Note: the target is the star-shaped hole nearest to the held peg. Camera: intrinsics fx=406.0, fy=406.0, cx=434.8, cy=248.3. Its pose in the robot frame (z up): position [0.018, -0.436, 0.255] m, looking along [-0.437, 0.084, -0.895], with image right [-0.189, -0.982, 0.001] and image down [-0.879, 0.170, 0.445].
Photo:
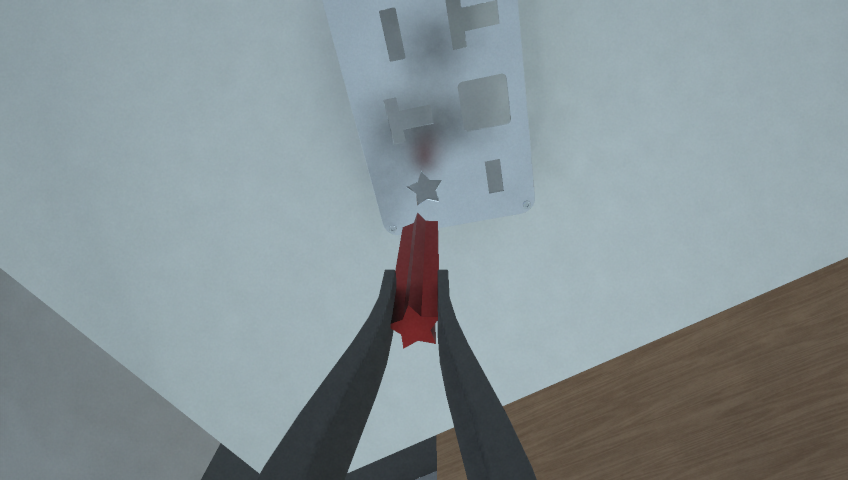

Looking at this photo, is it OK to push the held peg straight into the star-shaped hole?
Yes. It's lined up and straight, so push it straight in.
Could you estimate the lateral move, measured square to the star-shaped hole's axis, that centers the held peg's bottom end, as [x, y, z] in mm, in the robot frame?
[0.3, -0.6, 0.0]
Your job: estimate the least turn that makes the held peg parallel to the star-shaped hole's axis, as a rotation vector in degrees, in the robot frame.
[0, 1, 0]
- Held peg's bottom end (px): [421, 229]
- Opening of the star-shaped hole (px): [425, 189]
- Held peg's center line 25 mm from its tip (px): [419, 255]
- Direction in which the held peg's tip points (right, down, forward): [0.00, -0.45, 0.89]
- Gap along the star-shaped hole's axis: 56 mm
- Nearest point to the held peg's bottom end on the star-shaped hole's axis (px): [422, 228]
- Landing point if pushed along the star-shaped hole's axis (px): [424, 190]
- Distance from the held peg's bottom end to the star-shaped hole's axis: 1 mm
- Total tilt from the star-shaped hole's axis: 1°
